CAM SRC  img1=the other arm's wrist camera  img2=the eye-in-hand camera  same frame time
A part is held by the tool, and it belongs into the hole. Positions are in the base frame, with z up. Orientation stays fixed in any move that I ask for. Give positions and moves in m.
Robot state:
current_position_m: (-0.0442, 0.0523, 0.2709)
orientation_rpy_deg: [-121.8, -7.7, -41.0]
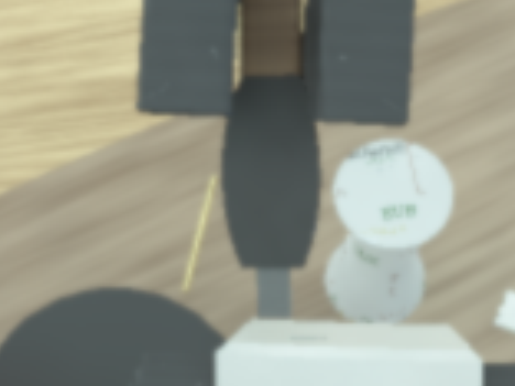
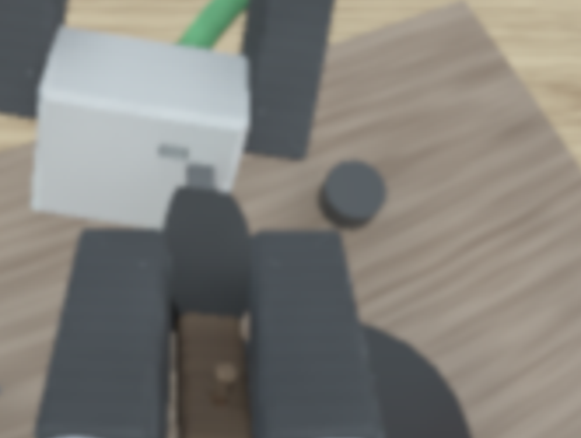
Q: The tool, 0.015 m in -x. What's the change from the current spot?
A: (-0.0150, 0.0000, 0.0000)
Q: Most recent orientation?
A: [-121.8, -7.7, -41.0]
